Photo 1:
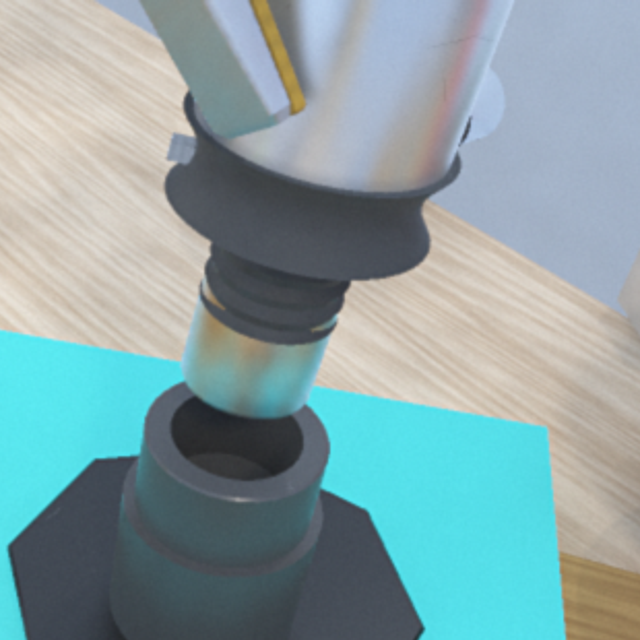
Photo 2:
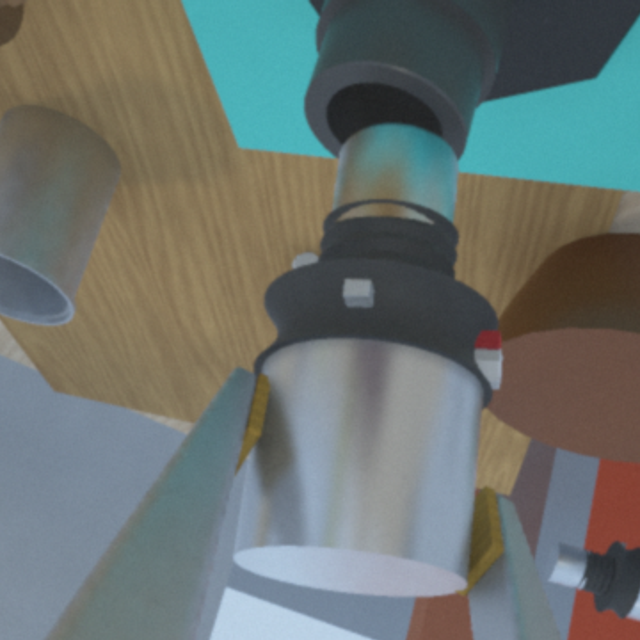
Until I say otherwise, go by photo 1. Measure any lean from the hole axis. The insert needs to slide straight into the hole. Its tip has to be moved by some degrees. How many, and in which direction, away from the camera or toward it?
7 degrees, away from the camera.

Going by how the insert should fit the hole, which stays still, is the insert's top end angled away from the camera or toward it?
The top end is angled 7 degrees away from the camera.

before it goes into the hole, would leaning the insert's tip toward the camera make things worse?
yes

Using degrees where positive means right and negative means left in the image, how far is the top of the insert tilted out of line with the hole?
4°

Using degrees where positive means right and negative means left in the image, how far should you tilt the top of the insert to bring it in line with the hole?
-4°

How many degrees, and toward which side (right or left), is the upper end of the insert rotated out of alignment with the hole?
4° to the right

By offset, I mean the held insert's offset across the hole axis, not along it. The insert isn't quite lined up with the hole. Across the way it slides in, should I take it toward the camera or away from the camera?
toward

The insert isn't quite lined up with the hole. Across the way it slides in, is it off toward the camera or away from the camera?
away

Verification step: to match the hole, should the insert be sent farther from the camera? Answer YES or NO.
NO
